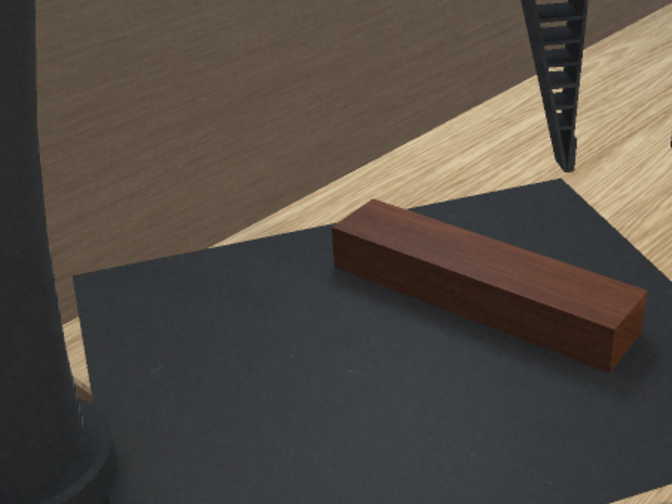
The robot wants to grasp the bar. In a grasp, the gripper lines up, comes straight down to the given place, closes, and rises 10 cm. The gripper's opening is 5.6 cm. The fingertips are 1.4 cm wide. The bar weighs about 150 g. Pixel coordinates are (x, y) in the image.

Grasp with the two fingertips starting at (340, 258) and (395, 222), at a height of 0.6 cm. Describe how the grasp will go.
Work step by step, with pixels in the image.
Way in: a finger hits the bar at (335, 224).
Answer: A finger hits the bar on the way in.
